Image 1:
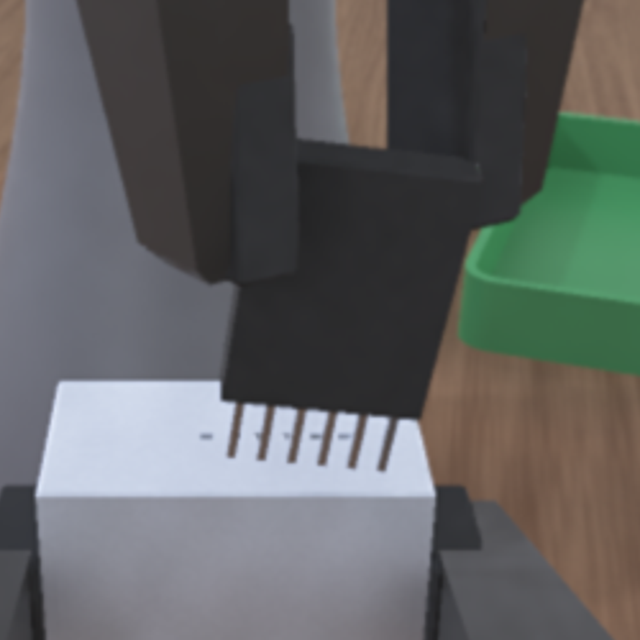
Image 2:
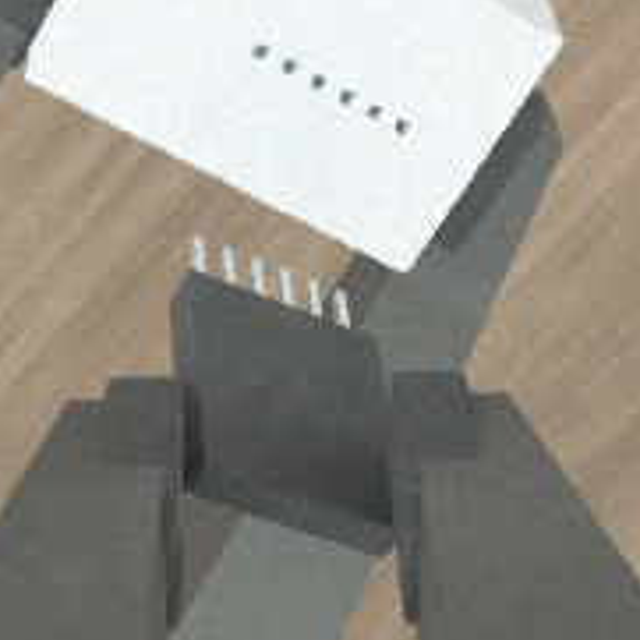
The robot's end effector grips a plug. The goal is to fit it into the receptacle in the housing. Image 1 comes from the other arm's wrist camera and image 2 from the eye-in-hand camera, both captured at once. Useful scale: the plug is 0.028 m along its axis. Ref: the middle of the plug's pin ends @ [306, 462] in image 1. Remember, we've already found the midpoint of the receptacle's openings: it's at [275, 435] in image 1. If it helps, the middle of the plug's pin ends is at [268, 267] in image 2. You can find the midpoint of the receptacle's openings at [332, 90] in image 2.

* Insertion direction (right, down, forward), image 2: [-0.02, -0.54, 0.84]
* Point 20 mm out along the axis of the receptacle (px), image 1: [280, 227]

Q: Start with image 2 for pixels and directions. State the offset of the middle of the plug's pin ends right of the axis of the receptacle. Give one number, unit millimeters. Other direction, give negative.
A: -6.3
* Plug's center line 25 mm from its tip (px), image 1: [364, 188]

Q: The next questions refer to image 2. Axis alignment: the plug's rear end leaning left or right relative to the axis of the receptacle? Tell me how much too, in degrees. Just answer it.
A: Right, 2 degrees
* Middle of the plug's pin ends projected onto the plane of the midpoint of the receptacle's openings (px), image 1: [304, 509]

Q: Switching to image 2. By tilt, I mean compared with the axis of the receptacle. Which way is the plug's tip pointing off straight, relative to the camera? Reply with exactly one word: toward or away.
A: toward

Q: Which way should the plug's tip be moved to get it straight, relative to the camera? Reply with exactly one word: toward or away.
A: away
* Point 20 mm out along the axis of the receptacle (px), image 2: [348, 203]
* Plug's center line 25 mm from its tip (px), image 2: [294, 488]
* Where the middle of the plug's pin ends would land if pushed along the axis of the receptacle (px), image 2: [266, 241]

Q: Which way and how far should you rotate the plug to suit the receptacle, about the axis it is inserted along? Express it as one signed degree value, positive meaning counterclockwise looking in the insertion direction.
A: -2°

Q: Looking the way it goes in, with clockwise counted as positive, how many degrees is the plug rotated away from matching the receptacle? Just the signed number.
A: -2

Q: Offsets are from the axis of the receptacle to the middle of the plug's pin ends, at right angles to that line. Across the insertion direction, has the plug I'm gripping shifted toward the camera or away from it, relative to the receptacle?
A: It has shifted away from the camera.

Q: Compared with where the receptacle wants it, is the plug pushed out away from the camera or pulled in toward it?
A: Pushed out

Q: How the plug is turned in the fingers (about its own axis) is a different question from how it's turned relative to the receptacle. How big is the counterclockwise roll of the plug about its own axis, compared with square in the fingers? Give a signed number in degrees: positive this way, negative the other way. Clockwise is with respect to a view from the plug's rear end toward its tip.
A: -29
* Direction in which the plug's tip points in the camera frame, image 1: [-0.13, 0.76, 0.64]

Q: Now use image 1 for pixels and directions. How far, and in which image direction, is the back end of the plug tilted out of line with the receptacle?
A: 8° to the right

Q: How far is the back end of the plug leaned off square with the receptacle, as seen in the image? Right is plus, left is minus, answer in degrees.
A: 8°
